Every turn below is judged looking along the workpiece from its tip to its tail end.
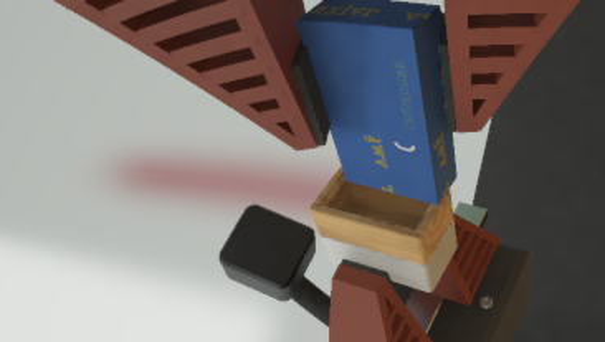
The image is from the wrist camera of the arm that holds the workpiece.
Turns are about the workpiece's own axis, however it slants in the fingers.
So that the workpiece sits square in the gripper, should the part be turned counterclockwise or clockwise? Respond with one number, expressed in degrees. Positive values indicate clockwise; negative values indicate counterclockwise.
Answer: 26.1
